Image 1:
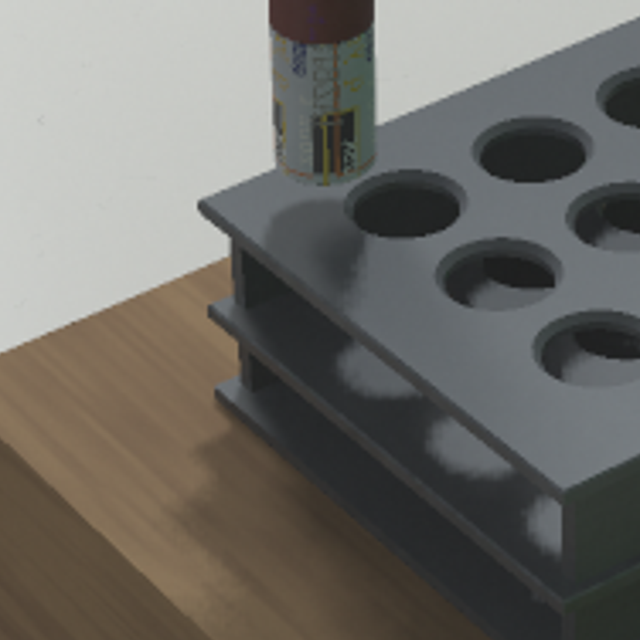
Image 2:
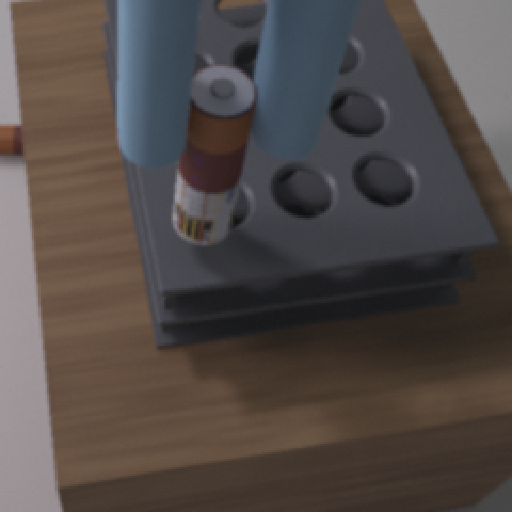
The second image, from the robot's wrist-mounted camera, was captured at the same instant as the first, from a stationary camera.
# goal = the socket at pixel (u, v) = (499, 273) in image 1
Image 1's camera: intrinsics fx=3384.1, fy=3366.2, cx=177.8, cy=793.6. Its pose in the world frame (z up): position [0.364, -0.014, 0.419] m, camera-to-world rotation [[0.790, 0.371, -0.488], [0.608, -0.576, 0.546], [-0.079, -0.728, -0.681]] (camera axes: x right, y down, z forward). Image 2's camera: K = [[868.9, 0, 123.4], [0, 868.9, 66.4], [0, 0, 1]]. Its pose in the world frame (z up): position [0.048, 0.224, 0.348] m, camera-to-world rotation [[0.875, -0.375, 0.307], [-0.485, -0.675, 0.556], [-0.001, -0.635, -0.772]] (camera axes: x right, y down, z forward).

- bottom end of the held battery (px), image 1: [325, 159]
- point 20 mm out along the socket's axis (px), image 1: [496, 148]
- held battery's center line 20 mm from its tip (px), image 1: [322, 33]
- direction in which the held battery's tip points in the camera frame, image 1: [0.05, 0.73, 0.68]
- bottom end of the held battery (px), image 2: [202, 219]
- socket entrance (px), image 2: [304, 190]
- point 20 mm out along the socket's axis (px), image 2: [317, 146]
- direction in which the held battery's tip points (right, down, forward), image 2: [-0.01, 0.65, 0.76]
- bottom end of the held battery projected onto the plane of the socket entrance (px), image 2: [200, 234]
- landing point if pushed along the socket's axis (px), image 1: [328, 202]

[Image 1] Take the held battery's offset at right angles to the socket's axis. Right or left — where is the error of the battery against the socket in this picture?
Left

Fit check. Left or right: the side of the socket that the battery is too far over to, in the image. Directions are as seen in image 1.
Left

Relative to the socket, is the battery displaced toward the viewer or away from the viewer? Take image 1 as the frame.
Away from the viewer

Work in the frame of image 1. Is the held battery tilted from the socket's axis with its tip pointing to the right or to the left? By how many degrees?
left, 2°

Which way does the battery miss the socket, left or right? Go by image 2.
left

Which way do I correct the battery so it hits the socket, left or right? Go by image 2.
right
